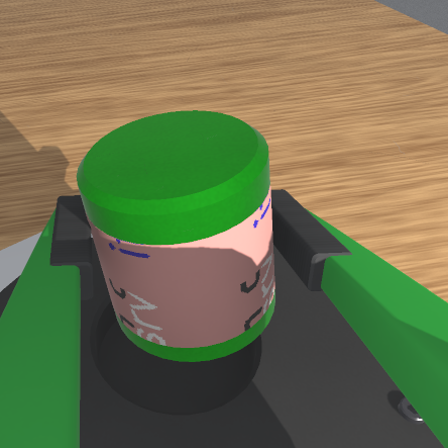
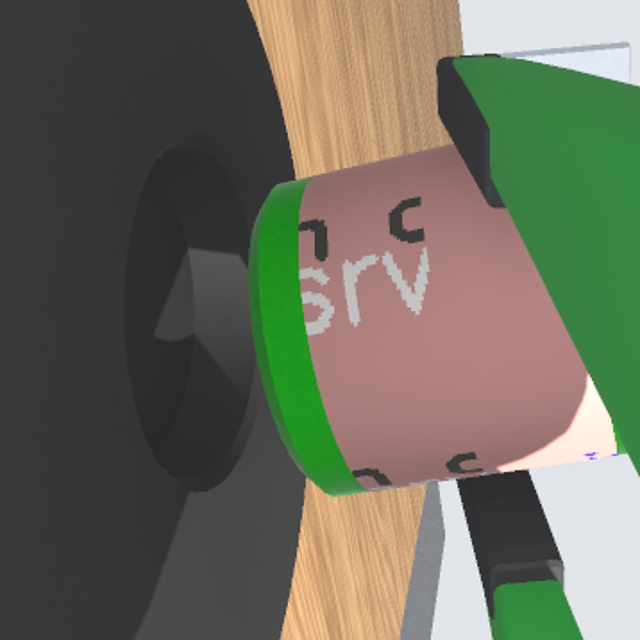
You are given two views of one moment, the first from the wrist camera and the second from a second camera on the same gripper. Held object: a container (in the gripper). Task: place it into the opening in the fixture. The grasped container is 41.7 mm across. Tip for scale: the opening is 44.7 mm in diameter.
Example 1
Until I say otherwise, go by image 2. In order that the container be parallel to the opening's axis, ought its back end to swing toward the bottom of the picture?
yes
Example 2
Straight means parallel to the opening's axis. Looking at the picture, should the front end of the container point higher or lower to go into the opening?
higher
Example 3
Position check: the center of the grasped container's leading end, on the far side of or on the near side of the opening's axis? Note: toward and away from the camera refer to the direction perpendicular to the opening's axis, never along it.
far side
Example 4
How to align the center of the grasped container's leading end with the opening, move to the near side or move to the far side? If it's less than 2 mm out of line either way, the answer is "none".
near side
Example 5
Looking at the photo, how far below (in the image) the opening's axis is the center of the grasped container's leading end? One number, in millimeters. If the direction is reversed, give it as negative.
4.2
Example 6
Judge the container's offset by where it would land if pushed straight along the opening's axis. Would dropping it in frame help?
No
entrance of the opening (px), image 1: [174, 332]
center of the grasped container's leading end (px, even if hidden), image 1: [193, 300]
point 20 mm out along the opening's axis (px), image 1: [174, 283]
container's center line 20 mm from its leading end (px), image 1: [183, 242]
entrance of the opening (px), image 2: [209, 308]
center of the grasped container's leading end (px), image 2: [302, 338]
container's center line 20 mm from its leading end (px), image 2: [448, 310]
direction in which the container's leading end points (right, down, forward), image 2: [-0.96, 0.20, 0.21]
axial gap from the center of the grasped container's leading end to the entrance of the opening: 12.0 mm
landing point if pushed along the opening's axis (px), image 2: [219, 339]
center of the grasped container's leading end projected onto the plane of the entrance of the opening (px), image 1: [191, 328]
